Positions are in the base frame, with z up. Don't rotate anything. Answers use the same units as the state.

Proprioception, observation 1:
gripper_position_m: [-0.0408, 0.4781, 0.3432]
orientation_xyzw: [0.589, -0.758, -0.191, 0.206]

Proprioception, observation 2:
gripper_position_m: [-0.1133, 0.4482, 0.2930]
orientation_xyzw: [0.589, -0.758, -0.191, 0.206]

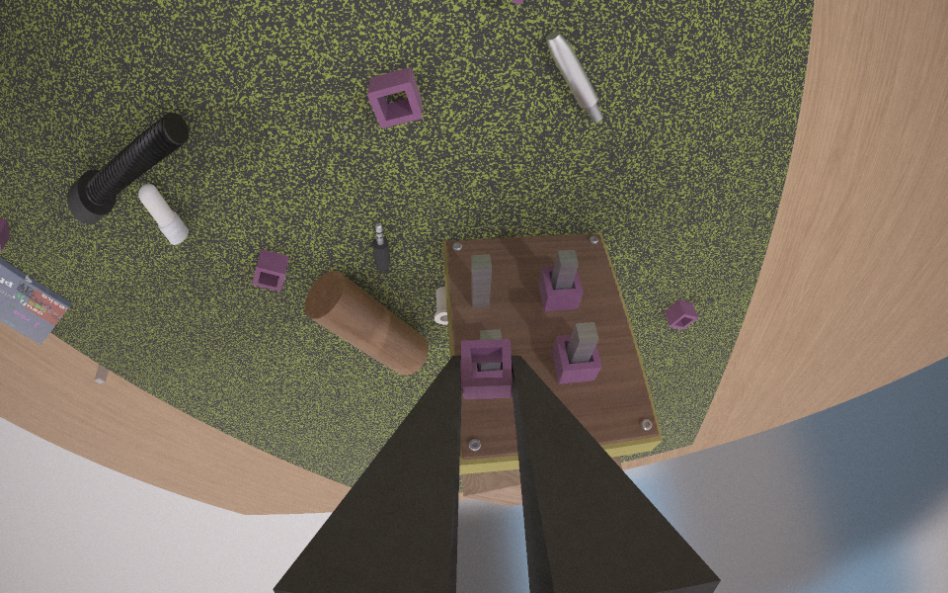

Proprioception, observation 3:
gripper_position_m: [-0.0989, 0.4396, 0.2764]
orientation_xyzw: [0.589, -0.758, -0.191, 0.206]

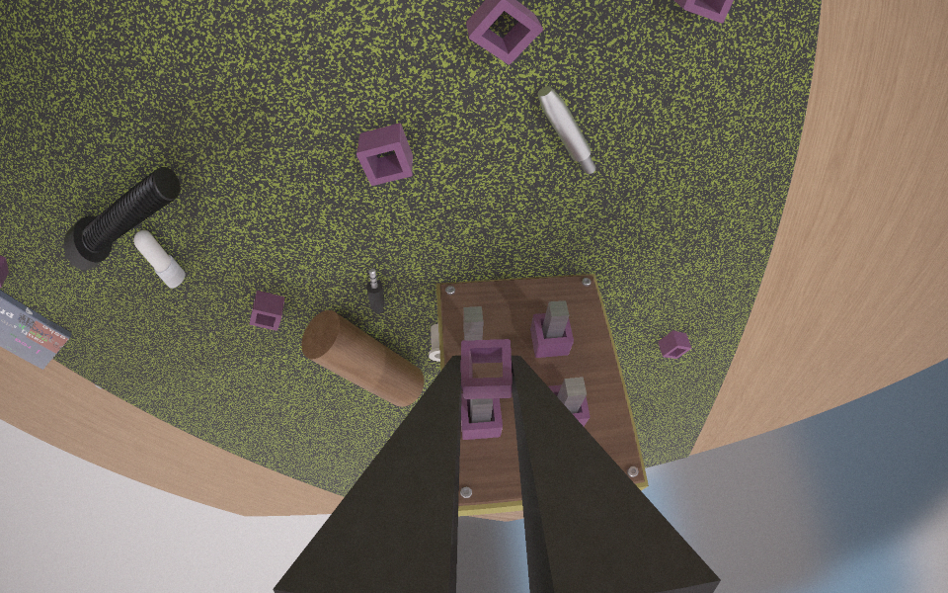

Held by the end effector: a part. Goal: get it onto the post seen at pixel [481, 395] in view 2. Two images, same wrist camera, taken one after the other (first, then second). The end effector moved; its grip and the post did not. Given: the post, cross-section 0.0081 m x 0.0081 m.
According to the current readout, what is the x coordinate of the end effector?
-0.0989
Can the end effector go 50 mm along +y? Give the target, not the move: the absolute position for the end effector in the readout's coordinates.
[-0.0989, 0.4896, 0.2764]
